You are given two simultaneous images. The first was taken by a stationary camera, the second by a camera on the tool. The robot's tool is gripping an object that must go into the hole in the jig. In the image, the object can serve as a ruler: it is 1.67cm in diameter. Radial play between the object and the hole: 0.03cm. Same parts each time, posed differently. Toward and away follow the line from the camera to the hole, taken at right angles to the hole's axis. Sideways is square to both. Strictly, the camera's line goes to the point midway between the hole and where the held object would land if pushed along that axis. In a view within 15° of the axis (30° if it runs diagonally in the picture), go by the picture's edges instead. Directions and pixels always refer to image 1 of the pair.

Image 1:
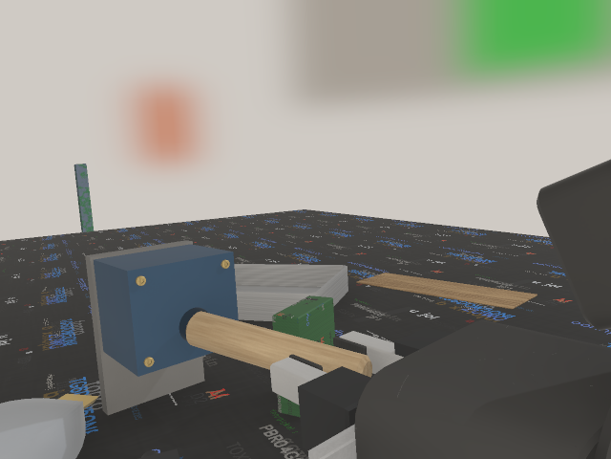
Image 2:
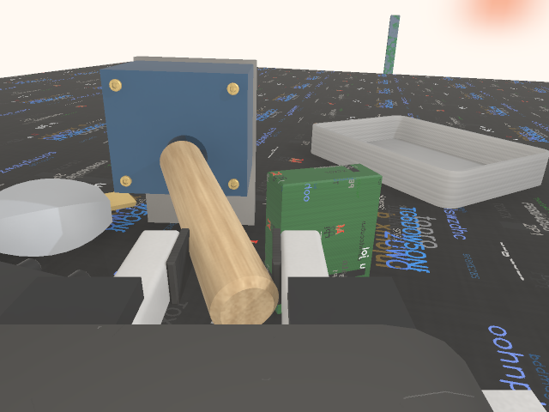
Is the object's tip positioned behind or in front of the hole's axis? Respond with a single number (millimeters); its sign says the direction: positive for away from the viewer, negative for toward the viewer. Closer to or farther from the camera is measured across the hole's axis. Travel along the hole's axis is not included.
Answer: -1
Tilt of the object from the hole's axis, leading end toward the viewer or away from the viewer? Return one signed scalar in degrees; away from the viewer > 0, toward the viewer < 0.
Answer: -21
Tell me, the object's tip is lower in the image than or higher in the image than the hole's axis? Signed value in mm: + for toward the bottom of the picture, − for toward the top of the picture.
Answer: 1
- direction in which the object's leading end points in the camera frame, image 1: [-0.88, -0.13, 0.47]

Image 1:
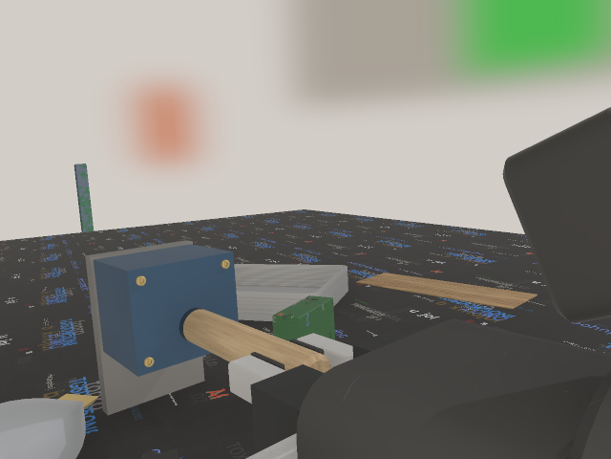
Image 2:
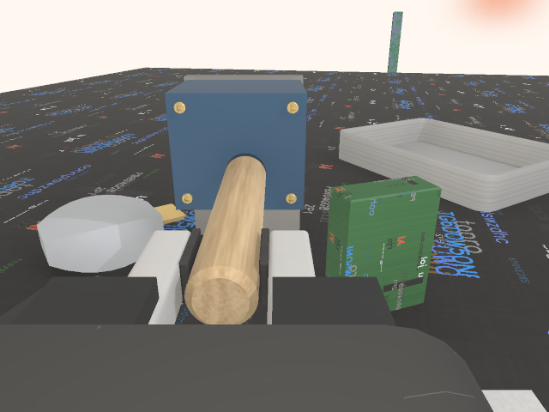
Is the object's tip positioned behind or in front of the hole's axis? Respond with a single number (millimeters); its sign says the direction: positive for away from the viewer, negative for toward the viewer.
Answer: 0
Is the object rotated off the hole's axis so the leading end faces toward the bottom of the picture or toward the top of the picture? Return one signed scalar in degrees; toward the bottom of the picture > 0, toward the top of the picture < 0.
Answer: 0
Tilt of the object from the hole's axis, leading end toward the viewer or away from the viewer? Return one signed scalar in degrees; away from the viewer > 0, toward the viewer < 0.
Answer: 0
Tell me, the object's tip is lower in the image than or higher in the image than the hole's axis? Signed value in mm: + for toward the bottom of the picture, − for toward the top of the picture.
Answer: 0
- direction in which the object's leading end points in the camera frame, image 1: [-0.65, -0.06, 0.76]

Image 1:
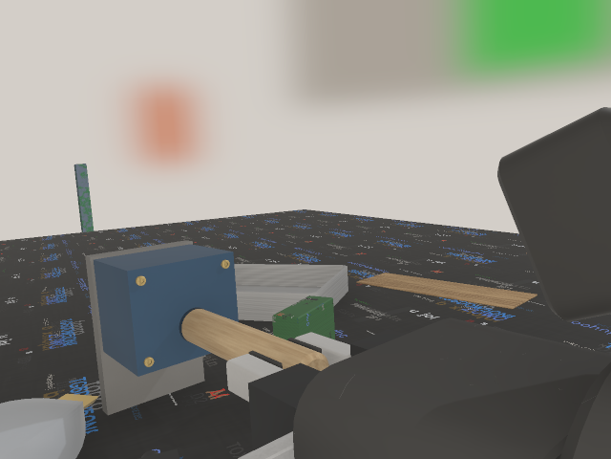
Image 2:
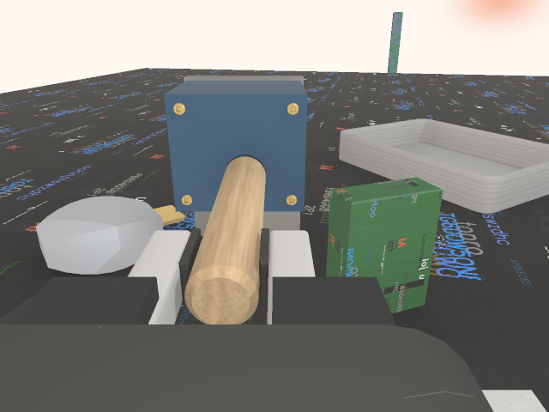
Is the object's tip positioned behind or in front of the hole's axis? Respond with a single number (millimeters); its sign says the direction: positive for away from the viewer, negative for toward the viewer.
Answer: 0
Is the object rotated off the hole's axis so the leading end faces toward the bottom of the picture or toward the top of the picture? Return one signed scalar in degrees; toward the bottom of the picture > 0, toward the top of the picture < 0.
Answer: 0
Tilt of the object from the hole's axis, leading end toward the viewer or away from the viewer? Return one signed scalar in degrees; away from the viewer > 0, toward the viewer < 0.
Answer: 0
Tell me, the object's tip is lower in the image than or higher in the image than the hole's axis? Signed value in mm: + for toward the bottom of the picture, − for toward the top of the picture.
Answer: 0
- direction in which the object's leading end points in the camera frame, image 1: [-0.65, -0.06, 0.76]

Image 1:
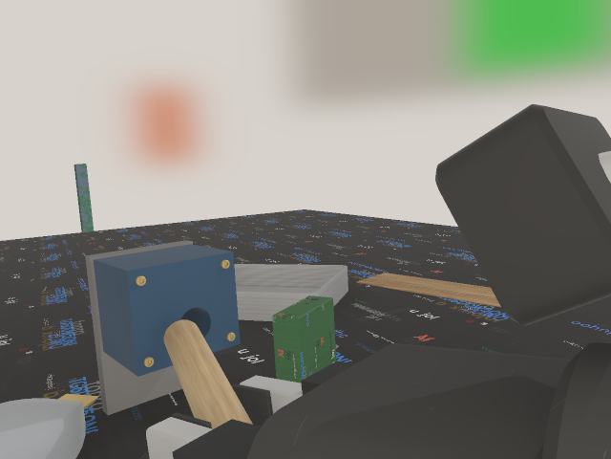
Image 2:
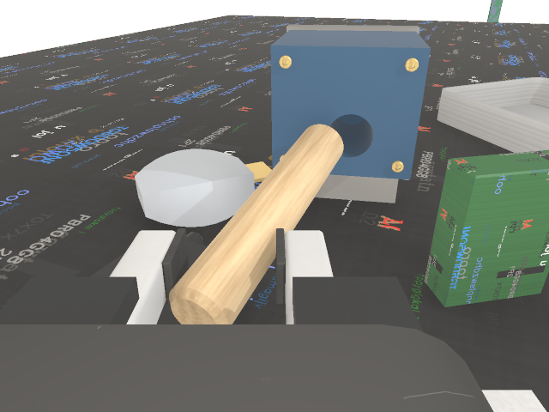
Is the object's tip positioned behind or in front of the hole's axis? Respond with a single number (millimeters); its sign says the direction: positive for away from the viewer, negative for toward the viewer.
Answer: -7
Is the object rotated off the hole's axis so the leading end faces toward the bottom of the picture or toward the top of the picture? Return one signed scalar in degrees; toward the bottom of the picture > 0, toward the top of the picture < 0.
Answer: -16
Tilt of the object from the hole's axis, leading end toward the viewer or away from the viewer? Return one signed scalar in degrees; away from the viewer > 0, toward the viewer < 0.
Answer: 7
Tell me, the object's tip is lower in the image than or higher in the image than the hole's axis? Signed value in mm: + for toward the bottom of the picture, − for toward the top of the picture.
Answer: 7
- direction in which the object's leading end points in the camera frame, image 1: [-0.43, -0.25, 0.87]
